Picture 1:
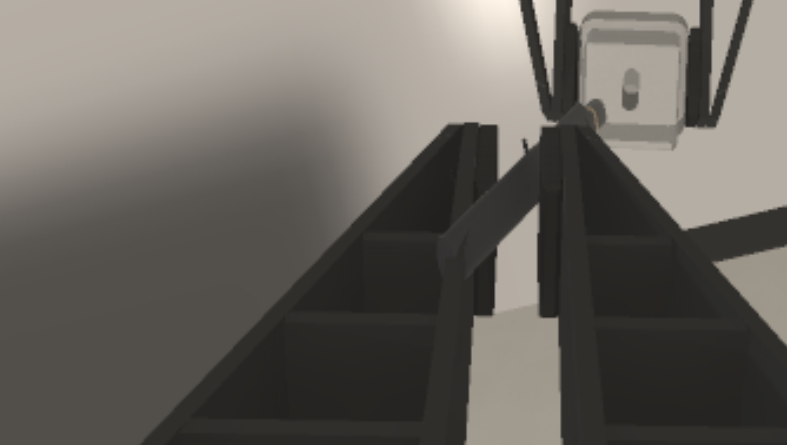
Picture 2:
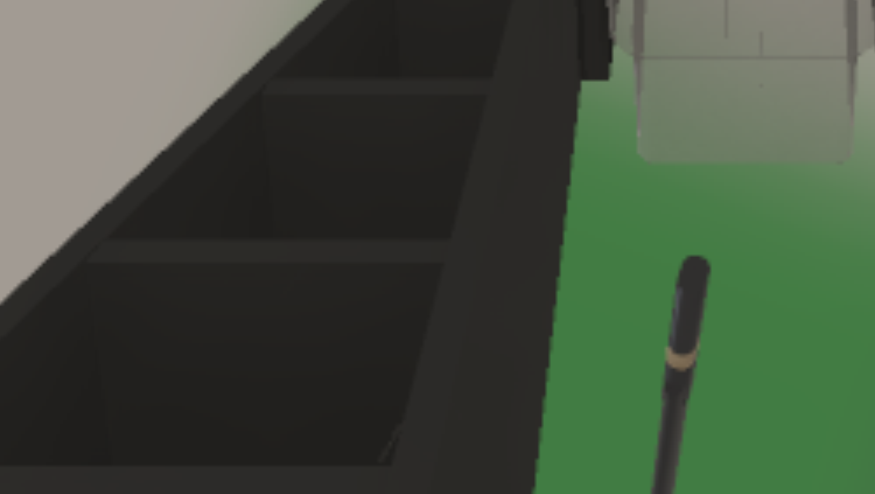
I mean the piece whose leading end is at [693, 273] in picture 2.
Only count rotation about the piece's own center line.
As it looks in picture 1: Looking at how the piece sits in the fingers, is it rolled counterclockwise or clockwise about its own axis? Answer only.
counterclockwise
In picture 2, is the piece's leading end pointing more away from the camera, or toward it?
toward
